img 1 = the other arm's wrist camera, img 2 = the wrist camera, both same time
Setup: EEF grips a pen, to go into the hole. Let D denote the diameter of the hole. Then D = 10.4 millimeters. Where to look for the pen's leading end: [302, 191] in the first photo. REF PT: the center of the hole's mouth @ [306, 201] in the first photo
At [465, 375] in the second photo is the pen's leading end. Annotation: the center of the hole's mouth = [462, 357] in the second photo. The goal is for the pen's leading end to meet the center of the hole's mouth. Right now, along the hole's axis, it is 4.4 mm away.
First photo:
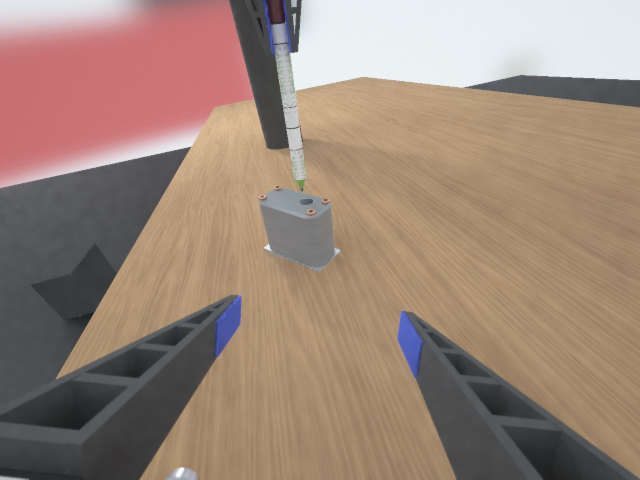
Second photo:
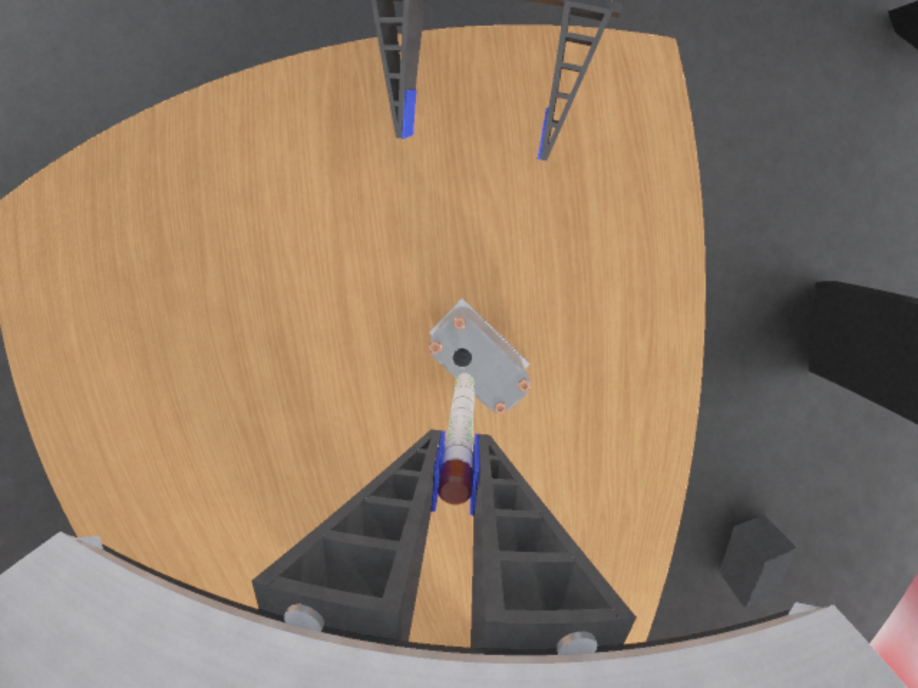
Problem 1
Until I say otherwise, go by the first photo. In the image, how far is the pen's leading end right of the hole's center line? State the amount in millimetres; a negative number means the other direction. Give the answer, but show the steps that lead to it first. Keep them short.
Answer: Leading end at [302, 191], hole at [306, 201]
Gap along the axis ≈ 4.4 mm
Pushed straight in, it lands at [302, 196]
Its miss has a component of 2.9 px left
Scale that way ≈ 1.29 px/mm
Offset = 2.9 / 1.29 = 2.2 mm
Final answer: -2.2
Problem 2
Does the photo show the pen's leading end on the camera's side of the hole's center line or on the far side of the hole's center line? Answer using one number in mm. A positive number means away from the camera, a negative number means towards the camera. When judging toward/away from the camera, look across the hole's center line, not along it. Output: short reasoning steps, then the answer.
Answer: The first photo: leading end at [302, 191], hole at [306, 201]
The second photo: leading end at [465, 375], hole at [462, 357]
Let g be the gap along the axis, d the offset away from the first photo's camera, and s the offset to the right in the first photo
s ≈ -2.2 mm
In the first photo it looks 8.0 mm out along the axis: 0.88 g + 0.47 d = 8.0
In the second photo it looks 9.2 mm out along the axis: 0.23 g + 0.97 d + 0.11 s = 9.2
Solving: g = 4.5 mm, d = 8.7 mm
Final answer: 8.7
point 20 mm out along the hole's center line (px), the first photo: [303, 176]
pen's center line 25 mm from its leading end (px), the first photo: [297, 160]
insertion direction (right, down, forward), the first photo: [0.09, 0.80, 0.59]
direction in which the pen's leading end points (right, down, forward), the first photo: [0.09, 0.80, 0.59]
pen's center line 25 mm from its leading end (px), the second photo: [464, 389]
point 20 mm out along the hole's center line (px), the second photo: [460, 367]
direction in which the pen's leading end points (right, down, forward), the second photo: [0.04, -0.19, 0.98]
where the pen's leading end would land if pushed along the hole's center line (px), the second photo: [465, 373]
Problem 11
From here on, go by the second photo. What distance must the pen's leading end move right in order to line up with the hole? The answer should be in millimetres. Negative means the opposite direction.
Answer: -2.0
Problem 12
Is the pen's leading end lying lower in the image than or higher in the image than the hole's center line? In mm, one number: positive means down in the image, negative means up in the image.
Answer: 8.7
